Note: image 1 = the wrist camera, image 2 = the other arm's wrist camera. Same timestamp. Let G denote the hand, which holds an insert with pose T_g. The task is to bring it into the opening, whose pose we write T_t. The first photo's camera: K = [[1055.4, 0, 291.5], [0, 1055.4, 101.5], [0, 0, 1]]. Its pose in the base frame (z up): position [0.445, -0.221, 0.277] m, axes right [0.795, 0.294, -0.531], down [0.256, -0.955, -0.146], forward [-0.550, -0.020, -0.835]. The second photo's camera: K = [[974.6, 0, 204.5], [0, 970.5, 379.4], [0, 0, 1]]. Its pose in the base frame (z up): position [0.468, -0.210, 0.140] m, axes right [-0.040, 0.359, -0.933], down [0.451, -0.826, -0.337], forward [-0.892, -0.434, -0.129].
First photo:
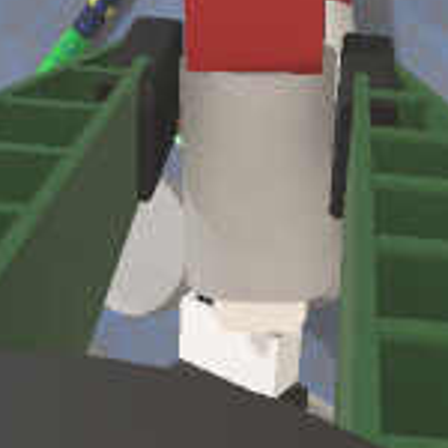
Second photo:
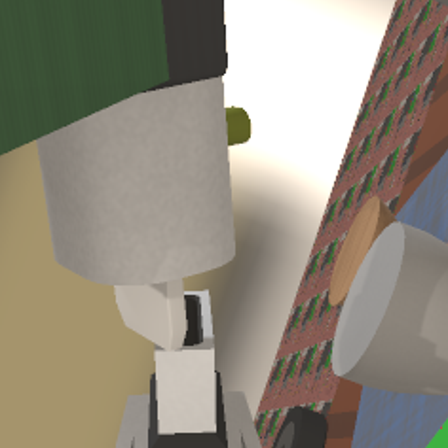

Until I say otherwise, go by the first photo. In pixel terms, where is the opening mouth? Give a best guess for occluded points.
(241, 308)

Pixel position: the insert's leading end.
(260, 329)

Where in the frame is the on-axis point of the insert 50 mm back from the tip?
(258, 33)

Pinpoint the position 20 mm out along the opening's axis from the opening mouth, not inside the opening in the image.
(248, 200)

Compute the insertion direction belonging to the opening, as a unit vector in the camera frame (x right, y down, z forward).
[-0.07, 0.94, 0.33]

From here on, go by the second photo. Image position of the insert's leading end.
(152, 336)

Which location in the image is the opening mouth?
(183, 318)

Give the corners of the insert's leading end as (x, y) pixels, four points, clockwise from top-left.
(124, 325), (137, 321), (182, 347), (169, 351)

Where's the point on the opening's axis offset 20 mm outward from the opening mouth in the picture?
(178, 169)

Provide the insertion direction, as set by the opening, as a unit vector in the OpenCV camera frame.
[0.02, 0.89, 0.45]

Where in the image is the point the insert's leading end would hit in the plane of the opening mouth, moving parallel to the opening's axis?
(152, 340)

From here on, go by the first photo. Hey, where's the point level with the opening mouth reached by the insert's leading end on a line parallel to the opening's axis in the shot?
(260, 332)

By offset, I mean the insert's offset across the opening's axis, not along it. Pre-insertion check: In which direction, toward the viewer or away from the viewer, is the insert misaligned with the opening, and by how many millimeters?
Toward the viewer, 7 mm

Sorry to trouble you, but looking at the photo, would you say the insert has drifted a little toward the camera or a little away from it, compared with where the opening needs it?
toward

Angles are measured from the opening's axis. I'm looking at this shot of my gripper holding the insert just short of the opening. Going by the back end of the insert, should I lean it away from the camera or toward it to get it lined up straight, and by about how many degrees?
Away from the camera, 2°

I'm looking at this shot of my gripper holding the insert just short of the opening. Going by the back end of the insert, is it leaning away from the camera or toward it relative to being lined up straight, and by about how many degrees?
Toward the camera, 2°

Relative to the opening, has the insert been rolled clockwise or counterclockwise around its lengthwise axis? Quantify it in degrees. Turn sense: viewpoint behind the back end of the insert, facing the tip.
counterclockwise, 30 degrees

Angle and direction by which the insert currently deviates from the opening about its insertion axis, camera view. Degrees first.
30° counterclockwise

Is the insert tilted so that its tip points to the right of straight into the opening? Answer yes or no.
yes

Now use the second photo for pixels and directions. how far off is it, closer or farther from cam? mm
closer, 7 mm

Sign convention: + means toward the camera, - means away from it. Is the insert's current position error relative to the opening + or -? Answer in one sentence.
The error is +.
